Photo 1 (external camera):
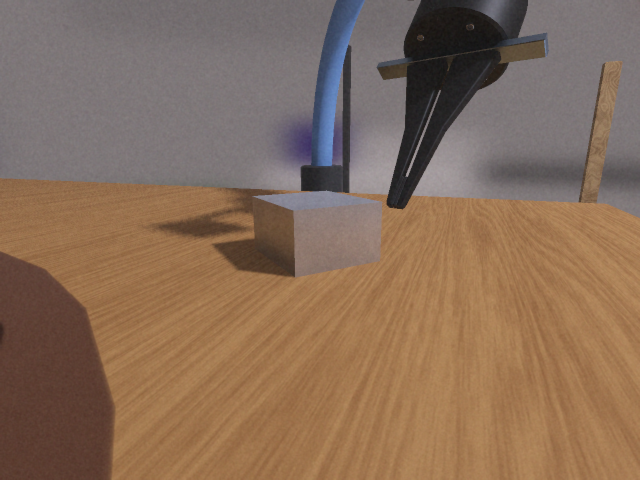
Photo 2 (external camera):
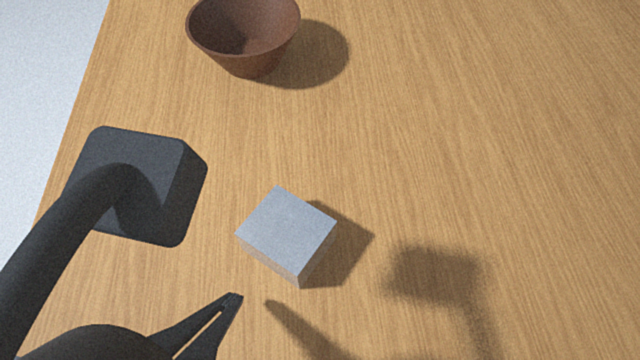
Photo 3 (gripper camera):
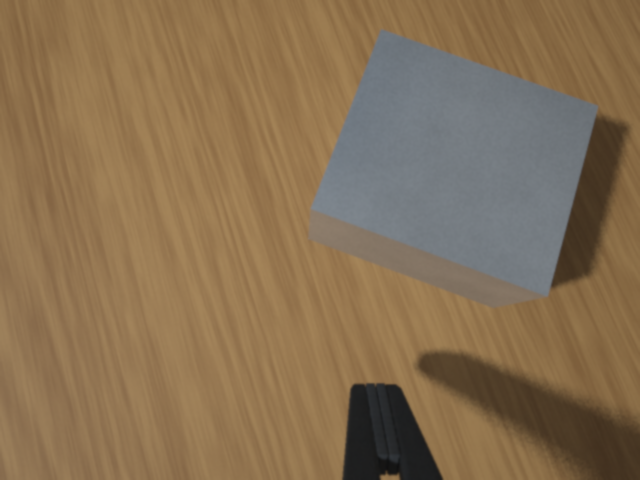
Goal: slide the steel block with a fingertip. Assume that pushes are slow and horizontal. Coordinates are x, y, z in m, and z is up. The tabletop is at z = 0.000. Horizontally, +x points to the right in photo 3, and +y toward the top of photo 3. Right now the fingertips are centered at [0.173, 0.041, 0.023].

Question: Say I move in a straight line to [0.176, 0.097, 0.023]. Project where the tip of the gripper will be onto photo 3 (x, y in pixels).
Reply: [379, 163]

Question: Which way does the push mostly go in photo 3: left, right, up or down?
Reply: up

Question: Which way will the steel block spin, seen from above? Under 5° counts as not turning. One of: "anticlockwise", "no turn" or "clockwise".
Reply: clockwise
